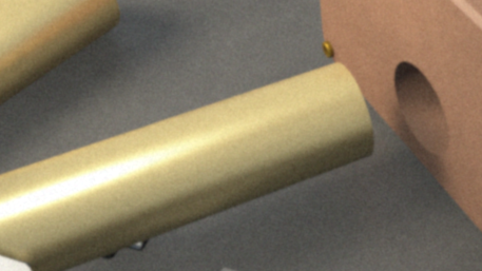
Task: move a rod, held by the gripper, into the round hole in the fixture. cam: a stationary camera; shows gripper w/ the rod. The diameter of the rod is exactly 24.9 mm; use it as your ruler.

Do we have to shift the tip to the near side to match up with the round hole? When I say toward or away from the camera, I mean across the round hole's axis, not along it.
yes
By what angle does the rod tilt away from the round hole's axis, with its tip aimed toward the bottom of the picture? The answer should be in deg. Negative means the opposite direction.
4
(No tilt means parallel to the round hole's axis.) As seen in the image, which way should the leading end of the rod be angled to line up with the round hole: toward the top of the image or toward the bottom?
top
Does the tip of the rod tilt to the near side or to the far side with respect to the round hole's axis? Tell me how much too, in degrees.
near side, 3 degrees
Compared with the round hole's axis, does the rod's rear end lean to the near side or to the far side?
far side
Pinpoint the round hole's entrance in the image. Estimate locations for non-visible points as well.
(420, 108)
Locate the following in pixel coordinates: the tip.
(352, 109)
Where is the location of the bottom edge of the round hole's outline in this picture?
(441, 154)
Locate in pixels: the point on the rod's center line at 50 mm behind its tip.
(156, 179)
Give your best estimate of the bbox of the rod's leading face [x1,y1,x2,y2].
[331, 62, 374, 156]
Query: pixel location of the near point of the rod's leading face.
(365, 103)
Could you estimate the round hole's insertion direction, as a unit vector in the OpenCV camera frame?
[0.82, -0.37, 0.44]
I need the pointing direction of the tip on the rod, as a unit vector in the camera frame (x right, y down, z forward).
[0.87, -0.32, 0.38]
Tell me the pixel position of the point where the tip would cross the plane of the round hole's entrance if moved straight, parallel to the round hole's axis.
(401, 88)
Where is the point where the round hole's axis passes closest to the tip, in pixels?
(371, 130)
